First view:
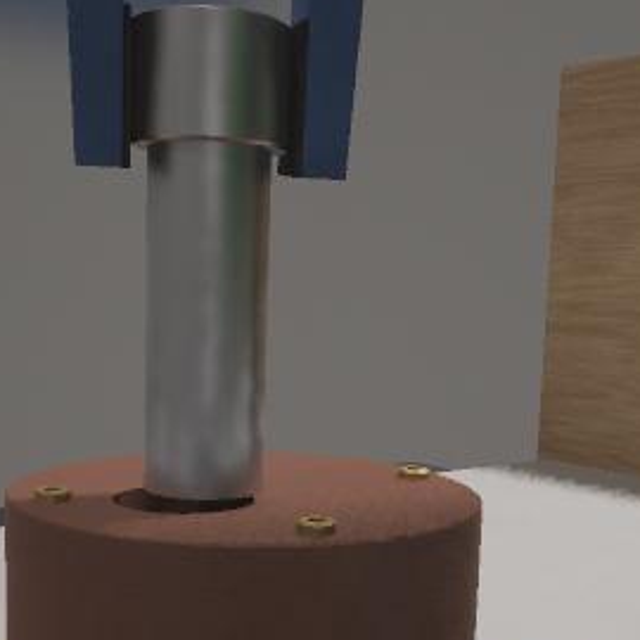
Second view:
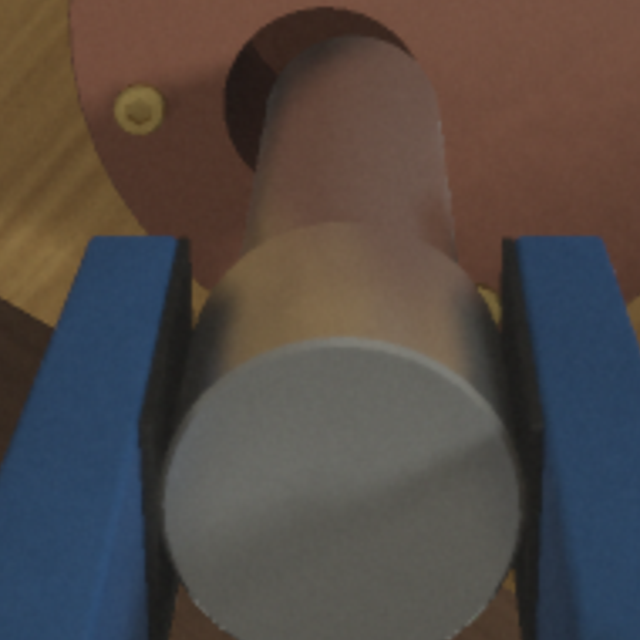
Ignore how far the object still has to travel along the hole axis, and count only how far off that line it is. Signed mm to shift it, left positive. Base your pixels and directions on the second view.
3.6 mm
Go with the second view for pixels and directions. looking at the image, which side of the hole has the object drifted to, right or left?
right
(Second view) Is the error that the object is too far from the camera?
Yes
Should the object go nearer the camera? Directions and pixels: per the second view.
Yes
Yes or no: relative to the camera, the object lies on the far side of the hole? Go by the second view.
Yes
